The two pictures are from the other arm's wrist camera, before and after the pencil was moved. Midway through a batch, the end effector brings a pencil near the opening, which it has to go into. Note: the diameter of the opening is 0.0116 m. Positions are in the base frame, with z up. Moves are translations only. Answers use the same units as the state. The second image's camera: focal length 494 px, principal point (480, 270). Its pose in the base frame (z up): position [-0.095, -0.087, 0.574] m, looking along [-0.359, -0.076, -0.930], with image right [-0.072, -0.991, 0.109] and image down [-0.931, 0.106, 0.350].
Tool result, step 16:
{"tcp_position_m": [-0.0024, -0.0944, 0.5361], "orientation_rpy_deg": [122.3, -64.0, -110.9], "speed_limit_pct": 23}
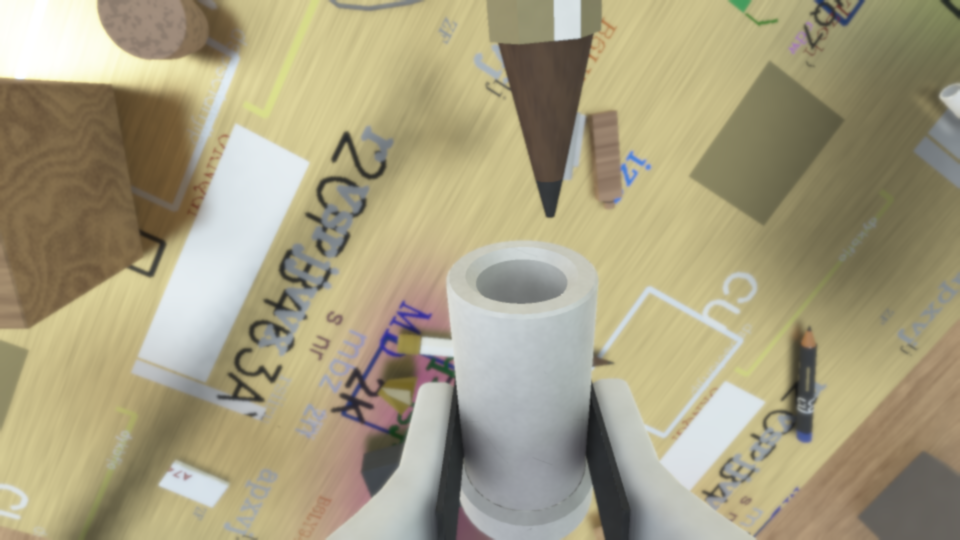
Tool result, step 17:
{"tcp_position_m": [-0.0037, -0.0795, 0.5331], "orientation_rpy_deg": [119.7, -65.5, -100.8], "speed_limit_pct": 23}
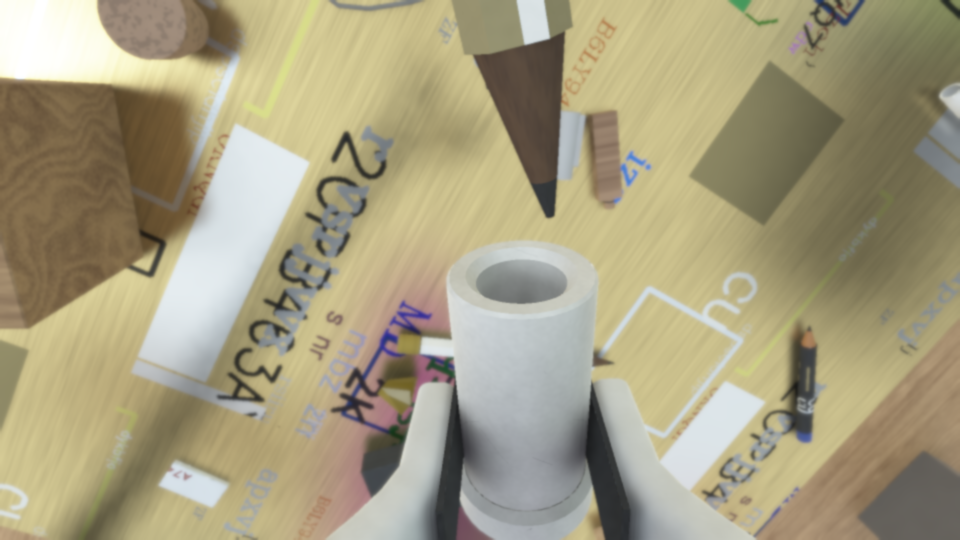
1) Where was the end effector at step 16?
[-0.0024, -0.0944, 0.5361]
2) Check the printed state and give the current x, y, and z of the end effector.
[-0.0037, -0.0795, 0.5331]
